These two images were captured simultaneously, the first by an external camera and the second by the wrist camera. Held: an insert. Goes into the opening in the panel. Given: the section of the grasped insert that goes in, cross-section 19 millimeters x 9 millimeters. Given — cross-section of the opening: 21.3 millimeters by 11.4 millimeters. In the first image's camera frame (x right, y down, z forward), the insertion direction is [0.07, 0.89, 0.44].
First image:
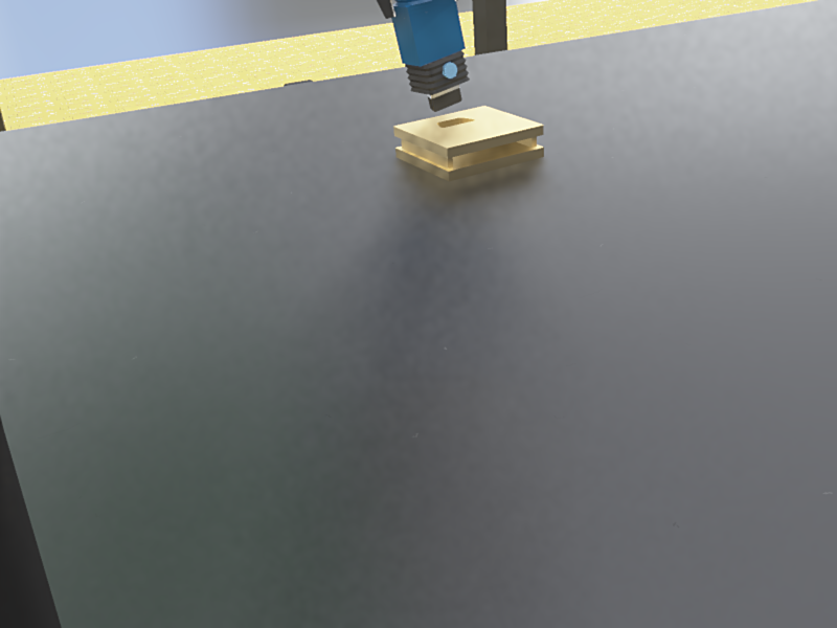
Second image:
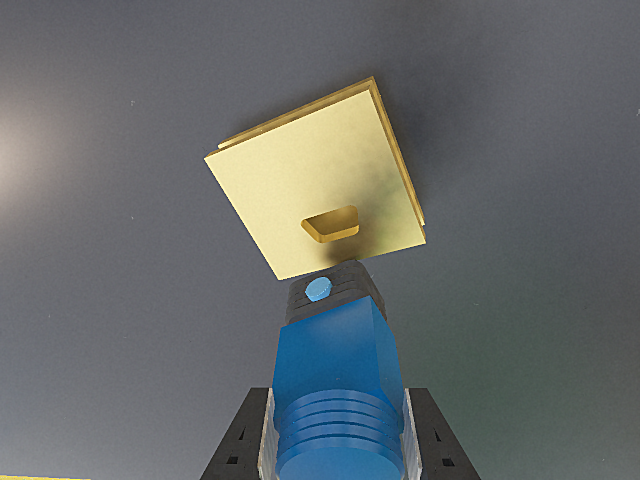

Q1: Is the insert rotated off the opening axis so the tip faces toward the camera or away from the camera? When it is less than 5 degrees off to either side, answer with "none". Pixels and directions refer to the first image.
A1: none
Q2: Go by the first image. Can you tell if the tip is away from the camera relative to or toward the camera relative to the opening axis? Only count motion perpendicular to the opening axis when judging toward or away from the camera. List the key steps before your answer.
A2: The first image: tip at [444, 105], opening at [454, 122]
The second image: tip at [336, 275], opening at [332, 226]
Let g be the gap along the axis, d the offset away from the first image's camera, and s the offset to the right in the first image
s ≈ -4.6 mm
In the first image it looks 9.1 mm out along the axis: 0.97 g + 0.26 d = 9.1
In the second image it looks 16.7 mm out along the axis: 0.55 g + 0.83 d + 0.1 s = 16.7
Solving: g = 4.7 mm, d = 17.6 mm
Final answer: away
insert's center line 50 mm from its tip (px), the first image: [424, 13]
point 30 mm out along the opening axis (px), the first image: [450, 65]
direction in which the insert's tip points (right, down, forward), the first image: [0.22, 0.86, 0.46]
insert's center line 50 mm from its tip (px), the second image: [338, 396]
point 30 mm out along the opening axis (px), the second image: [316, 281]
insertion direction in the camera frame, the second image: [0.18, -0.56, 0.81]
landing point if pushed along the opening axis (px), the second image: [338, 267]
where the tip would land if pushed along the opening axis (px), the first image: [445, 114]
